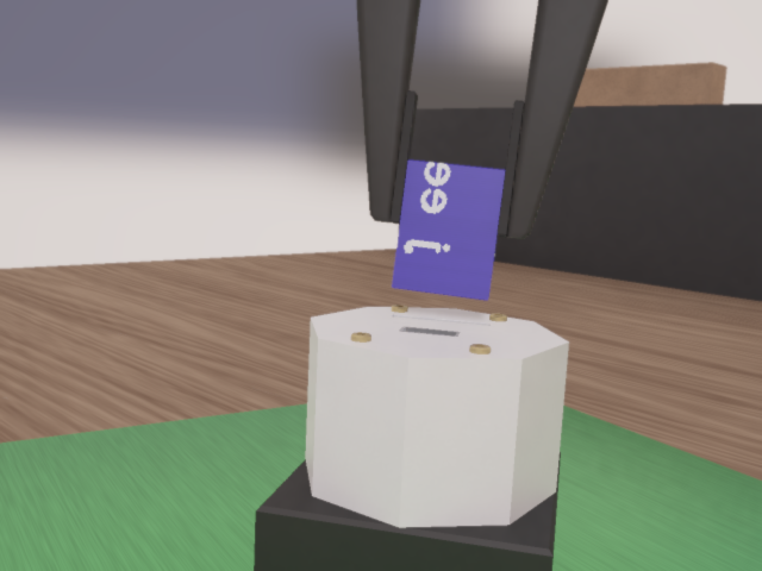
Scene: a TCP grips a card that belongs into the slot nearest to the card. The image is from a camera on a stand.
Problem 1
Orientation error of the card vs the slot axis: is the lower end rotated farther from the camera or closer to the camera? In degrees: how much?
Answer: 7.4° closer
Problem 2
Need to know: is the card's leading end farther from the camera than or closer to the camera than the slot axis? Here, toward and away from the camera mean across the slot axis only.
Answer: Closer
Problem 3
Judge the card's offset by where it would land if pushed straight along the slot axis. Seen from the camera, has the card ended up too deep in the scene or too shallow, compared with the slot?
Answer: Too shallow
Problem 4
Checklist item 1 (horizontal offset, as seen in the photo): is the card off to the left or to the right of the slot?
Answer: Left
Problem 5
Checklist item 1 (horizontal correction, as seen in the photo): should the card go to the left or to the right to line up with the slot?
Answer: Right
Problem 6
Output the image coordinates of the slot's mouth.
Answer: (440, 319)
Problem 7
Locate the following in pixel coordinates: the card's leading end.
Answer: (439, 294)
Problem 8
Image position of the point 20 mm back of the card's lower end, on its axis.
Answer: (450, 213)
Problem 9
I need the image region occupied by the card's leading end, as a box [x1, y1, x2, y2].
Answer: [391, 287, 488, 300]
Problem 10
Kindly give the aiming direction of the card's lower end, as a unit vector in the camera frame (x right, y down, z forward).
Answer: [-0.13, 0.99, 0.03]
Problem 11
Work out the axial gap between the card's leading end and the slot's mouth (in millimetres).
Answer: 7
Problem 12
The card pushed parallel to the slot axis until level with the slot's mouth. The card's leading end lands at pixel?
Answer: (438, 322)
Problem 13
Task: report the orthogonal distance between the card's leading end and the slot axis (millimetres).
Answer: 4
